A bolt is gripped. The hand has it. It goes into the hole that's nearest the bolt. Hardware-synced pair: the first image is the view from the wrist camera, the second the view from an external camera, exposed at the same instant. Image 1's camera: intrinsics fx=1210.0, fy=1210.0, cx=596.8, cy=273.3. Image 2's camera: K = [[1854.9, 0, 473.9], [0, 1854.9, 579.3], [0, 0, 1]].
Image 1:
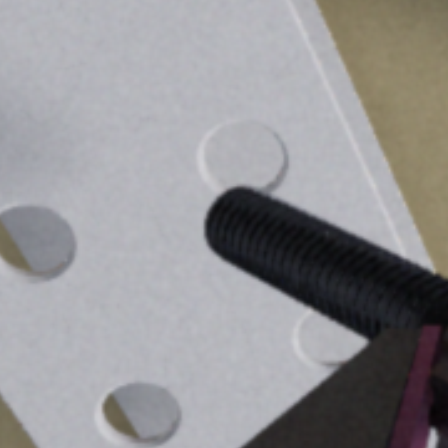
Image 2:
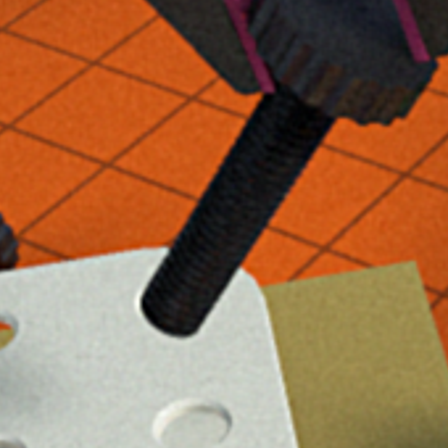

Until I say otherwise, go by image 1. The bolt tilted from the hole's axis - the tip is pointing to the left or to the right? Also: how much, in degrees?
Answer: left, 33°

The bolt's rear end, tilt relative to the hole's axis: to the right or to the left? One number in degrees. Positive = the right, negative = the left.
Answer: 33

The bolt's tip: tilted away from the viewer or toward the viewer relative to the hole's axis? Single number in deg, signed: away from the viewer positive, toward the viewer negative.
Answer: 8

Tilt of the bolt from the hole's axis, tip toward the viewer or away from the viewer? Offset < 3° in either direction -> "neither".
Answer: away
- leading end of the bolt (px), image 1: (238, 222)
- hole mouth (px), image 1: (243, 160)
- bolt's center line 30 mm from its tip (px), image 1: (389, 300)
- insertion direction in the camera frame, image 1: [-0.22, -0.44, 0.87]
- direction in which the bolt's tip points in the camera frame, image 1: [-0.72, -0.30, 0.62]
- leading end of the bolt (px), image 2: (169, 313)
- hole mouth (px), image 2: (192, 425)
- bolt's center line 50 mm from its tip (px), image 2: (328, 62)
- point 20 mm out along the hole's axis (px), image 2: (170, 324)
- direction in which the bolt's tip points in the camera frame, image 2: [-0.51, 0.54, 0.67]
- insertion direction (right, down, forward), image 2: [0.04, 0.67, 0.74]
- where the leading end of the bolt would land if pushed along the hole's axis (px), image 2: (192, 423)
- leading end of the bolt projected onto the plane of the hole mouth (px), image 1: (243, 158)

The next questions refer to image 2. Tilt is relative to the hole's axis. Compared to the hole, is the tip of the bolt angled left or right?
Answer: Left.

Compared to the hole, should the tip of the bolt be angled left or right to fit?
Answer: Right.
